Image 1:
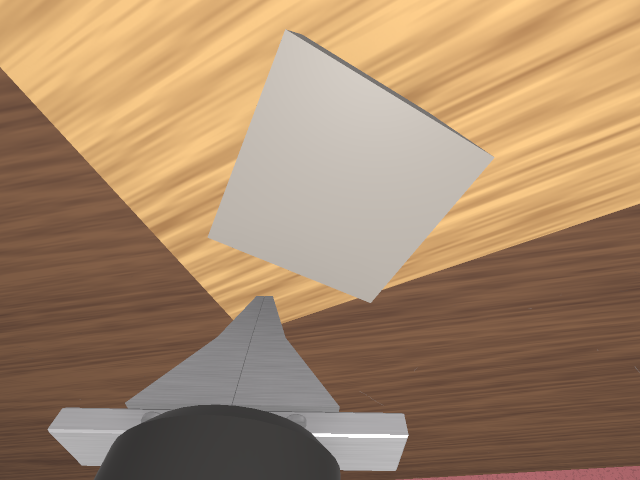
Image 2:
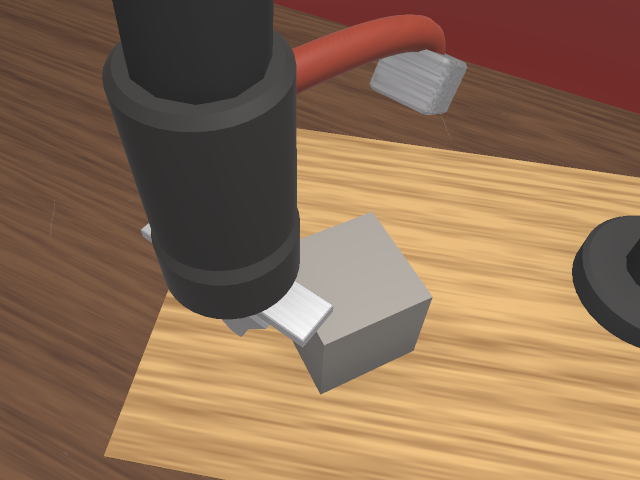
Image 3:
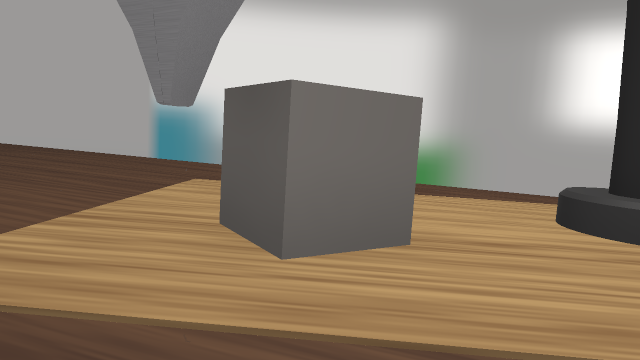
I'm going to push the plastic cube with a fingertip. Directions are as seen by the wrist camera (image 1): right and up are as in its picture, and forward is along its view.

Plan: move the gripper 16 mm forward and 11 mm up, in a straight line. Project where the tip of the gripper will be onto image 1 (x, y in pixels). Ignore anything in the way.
[272, 273]

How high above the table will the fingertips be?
31 mm

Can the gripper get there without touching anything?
Yes.
